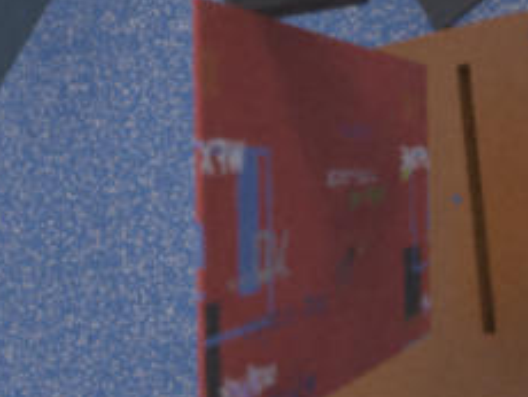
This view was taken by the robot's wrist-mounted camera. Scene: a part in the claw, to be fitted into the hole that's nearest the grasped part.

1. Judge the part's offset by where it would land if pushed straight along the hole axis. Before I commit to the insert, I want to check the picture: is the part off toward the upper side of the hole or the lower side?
It's off toward the lower side in the picture.
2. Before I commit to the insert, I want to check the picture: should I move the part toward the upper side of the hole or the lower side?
Move it toward the upper side in the picture.
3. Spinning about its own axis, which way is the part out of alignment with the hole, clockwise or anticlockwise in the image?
It's out clockwise.
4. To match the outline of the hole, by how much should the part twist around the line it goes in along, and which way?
Anticlockwise, 7°.
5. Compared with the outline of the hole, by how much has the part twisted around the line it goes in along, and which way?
Clockwise, 7°.
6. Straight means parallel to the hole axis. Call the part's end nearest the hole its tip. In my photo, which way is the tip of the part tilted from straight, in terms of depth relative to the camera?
Away from the camera
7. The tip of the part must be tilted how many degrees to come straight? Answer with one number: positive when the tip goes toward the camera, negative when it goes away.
+11°
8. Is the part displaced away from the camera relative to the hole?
Yes
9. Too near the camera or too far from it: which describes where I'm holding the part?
Too far from it.
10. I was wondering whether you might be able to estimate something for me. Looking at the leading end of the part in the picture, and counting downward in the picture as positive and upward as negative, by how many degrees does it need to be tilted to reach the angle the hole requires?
+4°
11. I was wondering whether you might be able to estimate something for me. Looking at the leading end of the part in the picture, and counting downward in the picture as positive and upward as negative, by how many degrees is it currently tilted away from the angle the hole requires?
-4°
